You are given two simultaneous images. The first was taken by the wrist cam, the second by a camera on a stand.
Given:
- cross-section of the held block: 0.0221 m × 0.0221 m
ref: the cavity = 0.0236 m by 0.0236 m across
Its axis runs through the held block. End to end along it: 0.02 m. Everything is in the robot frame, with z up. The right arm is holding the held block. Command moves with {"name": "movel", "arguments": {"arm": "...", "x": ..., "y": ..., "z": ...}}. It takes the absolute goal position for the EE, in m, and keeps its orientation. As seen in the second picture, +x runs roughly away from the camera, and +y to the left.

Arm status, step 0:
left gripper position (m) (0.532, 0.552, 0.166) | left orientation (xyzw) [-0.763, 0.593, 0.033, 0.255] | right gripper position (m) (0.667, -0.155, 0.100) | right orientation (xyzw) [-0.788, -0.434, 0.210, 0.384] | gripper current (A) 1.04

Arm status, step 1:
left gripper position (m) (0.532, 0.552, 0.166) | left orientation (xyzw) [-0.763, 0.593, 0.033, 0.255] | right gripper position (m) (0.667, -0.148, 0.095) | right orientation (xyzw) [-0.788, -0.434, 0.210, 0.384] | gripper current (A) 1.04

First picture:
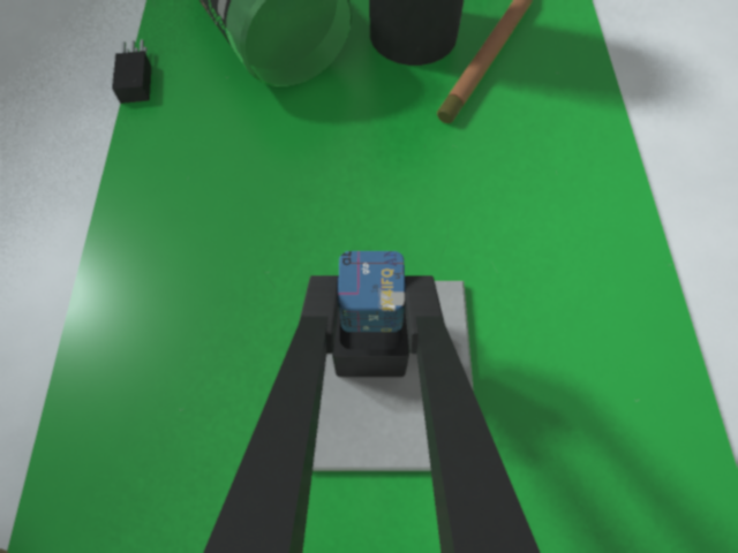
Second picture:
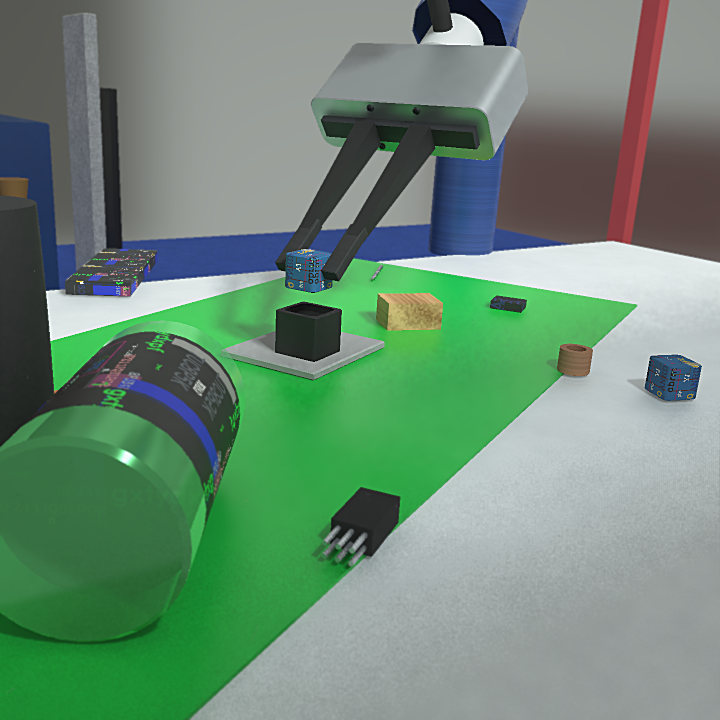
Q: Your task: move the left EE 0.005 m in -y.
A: {"name": "movel", "arguments": {"arm": "left", "x": 0.532, "y": 0.547, "z": 0.166}}
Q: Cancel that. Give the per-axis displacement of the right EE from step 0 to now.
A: (0.000, 0.007, -0.005)
